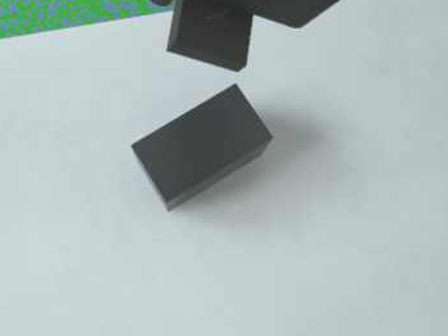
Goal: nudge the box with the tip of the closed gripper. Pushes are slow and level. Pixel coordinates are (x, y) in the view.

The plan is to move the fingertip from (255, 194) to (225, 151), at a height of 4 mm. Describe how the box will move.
It slides, and turns counterclockwise by about 30° (seen from above).
